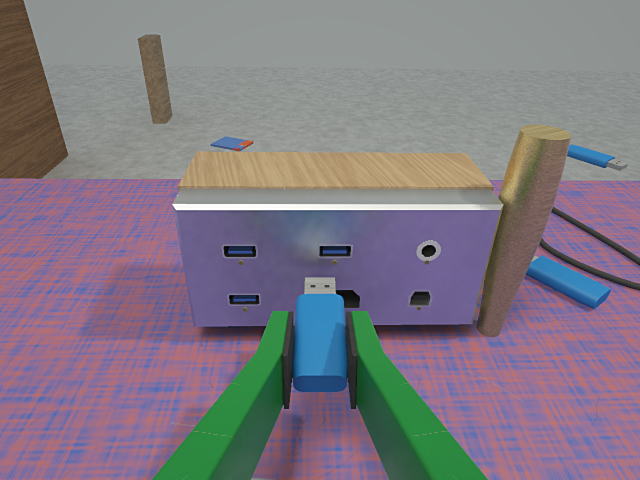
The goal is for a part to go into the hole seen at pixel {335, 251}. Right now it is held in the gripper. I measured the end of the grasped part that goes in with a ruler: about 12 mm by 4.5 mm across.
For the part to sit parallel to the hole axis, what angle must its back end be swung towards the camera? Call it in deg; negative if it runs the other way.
1
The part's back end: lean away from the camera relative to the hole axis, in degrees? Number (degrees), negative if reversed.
1
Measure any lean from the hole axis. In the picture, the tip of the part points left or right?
right
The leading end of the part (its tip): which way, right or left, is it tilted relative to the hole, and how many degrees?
Right, 2°
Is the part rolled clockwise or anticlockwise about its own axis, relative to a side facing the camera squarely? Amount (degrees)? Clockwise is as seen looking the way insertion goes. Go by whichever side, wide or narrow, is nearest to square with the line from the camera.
0 degrees
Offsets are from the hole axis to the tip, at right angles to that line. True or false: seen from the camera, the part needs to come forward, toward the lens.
True
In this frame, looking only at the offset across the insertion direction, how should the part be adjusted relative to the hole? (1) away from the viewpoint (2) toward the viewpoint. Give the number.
2
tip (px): (320,281)
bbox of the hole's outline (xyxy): [319, 245, 351, 256]
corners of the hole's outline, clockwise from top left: (319,245), (351,245), (350,256), (319,256)
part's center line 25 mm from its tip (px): (320,325)
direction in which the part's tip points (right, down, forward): [0.00, -0.55, 0.84]
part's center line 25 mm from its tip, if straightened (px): (322,324)
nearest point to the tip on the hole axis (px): (336,263)
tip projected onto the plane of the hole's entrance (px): (319,269)
